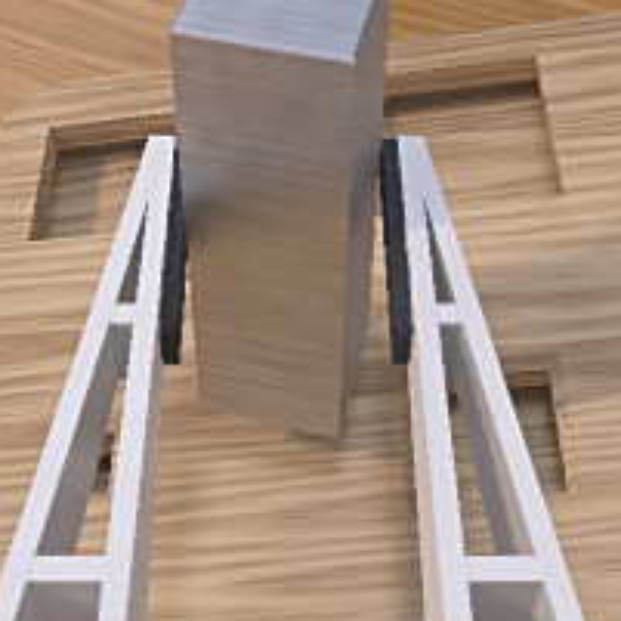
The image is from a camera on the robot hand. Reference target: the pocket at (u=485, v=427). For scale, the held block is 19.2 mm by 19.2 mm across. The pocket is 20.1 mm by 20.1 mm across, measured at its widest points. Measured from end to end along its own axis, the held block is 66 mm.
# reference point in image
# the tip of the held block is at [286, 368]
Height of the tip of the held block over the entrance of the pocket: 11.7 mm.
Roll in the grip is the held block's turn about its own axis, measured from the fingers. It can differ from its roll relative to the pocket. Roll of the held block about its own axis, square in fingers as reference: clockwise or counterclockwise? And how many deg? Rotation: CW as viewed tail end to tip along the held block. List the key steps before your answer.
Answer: Across its tip, its midline runs from [223, 354] to [350, 381]
Square in the fingers, that would run from [220, 368] to [352, 368]
So it's rolled about 14° clockwise
Answer: 14 deg clockwise
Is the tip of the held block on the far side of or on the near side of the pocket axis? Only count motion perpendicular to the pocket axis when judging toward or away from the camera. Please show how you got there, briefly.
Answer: Tip at [286, 368], pocket at [485, 427]
Gap along the axis ≈ 11.7 mm
Pushed straight in, it lands at [299, 415]
Its miss has a component of 47.4 px to the far side
Scale that way ≈ 5.98 px/mm
Offset = 47.4 / 5.98 = 7.9 mm
Answer: far side
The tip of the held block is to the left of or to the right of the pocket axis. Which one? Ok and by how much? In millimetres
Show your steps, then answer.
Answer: Tip at [286, 368], pocket at [485, 427]
Gap along the axis ≈ 11.7 mm
Pushed straight in, it lands at [299, 415]
Its miss has a component of 179.7 px left
Scale that way ≈ 7.02 px/mm
Offset = 179.7 / 7.02 = 25.6 mm
Answer: 25.6 mm left
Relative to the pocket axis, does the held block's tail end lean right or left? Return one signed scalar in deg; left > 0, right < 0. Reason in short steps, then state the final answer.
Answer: Tip at [286, 368]
50 mm back along its center line: [285, 102]
If it were straight, that would be at [212, 109]
The difference has a component of 73.2 px right
At about 8.91 px/mm, that's 73.2 / 8.91 = 8.2 mm
Its tail end leans asin(8.2 / 50) = 9° that way, so its tip points left
Answer: -9
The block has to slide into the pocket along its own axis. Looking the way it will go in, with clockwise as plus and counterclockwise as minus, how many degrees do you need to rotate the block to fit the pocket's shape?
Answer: -14°
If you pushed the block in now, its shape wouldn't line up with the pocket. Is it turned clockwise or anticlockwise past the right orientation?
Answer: It's turned clockwise past it.
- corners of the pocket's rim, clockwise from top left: [409, 375], [548, 362], [568, 485], [419, 498]
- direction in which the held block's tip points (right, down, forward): [0.00, 0.71, 0.71]
